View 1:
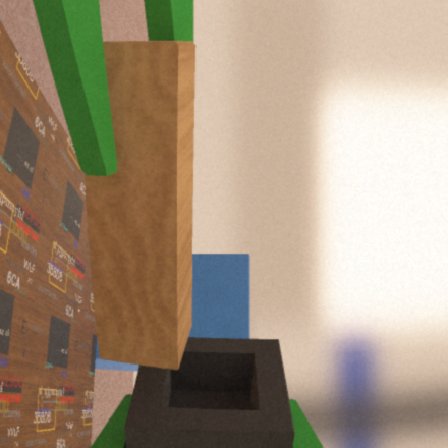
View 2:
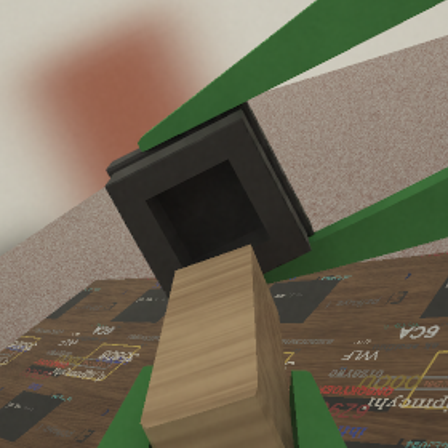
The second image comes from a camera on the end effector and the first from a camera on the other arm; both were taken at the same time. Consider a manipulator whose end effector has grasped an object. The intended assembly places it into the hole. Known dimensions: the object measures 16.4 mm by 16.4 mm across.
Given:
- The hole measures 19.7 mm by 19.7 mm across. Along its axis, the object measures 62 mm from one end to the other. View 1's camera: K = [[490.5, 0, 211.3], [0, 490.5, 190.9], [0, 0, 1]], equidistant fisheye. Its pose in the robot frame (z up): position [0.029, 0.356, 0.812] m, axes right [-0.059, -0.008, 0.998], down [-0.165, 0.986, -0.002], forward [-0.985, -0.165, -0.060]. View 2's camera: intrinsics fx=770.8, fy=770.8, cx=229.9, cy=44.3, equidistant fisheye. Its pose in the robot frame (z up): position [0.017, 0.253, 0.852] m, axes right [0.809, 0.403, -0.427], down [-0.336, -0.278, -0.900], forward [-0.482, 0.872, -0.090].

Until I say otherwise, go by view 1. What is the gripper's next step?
Turn the object 6° anticlockwise, as seen from its tail end. Shift the object 14 mm to the right and 4 mm nearer to the camera. Then slide it straight in.

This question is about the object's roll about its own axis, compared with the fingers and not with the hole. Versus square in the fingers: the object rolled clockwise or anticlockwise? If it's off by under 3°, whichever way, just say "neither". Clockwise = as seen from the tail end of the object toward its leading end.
Anticlockwise

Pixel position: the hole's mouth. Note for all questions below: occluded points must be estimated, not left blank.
(211, 378)

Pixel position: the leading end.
(147, 344)

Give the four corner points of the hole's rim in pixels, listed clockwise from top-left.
(169, 350), (254, 353), (259, 410), (161, 407)

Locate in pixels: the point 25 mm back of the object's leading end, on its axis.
(143, 237)

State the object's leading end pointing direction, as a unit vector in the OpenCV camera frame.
[-0.02, 0.95, 0.30]

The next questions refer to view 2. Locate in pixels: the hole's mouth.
(208, 220)

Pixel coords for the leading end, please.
(227, 291)

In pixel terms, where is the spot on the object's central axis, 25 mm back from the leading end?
(225, 342)

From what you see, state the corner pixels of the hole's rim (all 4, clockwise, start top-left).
(145, 200), (228, 159), (271, 239), (189, 278)

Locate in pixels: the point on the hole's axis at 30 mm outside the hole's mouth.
(201, 268)

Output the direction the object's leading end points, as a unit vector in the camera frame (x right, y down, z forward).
[0.01, -0.05, 1.00]

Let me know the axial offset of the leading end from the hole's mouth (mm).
7

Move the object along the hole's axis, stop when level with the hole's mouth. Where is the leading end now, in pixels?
(227, 279)

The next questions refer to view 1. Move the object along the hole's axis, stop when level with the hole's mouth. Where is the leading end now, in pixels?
(149, 368)
